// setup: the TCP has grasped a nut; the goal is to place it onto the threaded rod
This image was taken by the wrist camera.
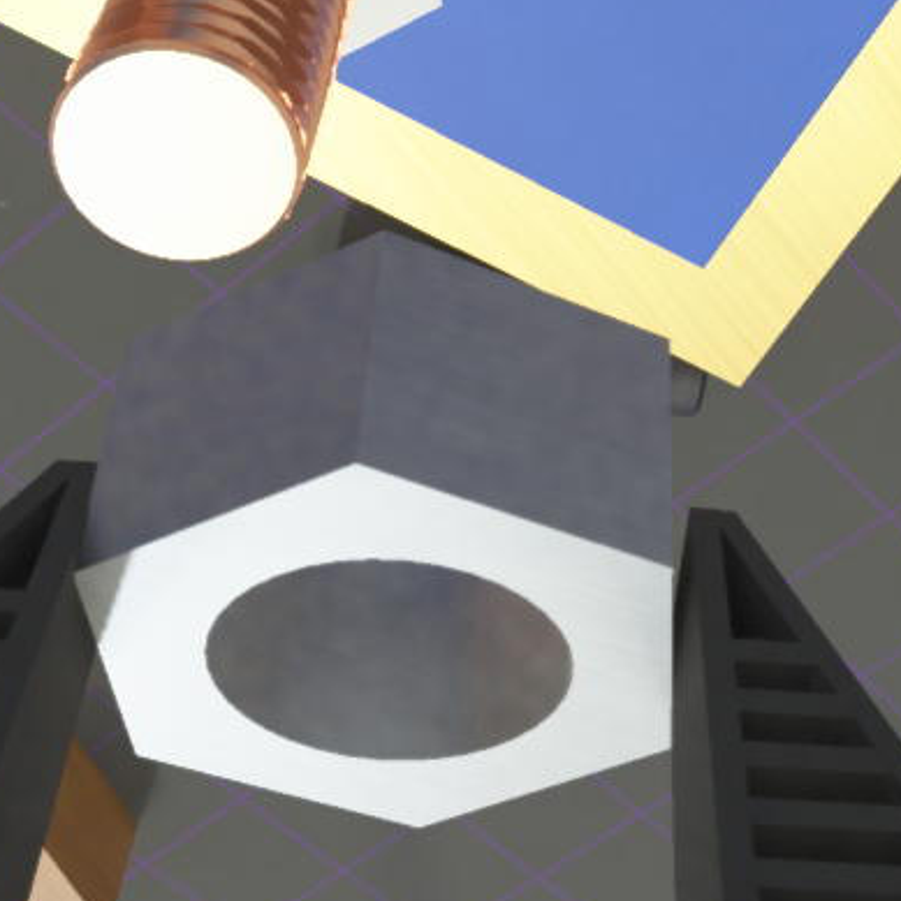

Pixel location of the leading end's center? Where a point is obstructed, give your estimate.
[414, 434]
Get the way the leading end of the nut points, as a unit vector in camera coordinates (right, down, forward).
[-0.03, -0.73, 0.69]
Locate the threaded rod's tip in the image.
[175, 158]
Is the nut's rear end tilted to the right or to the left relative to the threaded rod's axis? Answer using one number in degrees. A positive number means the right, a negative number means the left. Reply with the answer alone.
+4
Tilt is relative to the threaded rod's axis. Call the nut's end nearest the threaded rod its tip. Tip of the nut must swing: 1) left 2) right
2
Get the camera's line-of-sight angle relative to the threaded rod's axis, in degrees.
31 degrees
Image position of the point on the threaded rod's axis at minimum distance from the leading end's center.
[67, 436]
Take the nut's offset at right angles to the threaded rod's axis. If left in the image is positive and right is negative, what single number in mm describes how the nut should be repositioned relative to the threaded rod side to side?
+20.4 mm
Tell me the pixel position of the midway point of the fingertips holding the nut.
[398, 552]
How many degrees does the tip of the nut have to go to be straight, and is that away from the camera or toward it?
14°, away from the camera
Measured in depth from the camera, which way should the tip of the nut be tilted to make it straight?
Away from the camera
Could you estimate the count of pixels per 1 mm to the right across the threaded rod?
13.5
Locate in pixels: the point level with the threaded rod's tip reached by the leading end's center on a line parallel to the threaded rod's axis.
[456, 159]
